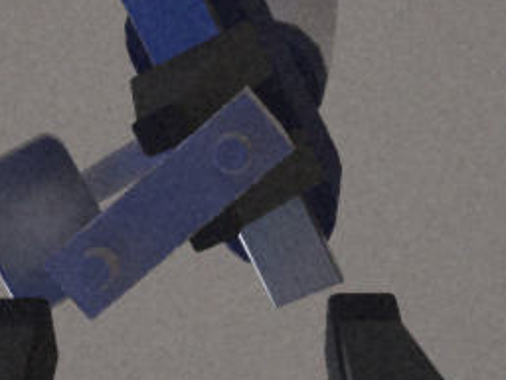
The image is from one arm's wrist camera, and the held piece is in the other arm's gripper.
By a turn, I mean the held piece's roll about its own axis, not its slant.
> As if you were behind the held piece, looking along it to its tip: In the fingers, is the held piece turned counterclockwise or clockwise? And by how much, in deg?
15 degrees clockwise

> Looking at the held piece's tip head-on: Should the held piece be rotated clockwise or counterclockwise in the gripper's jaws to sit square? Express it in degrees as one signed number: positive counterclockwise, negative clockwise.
-15

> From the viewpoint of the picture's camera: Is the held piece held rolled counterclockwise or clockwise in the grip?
Counterclockwise

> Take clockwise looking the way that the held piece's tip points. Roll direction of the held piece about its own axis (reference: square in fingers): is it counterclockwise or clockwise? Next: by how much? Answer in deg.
15 degrees clockwise
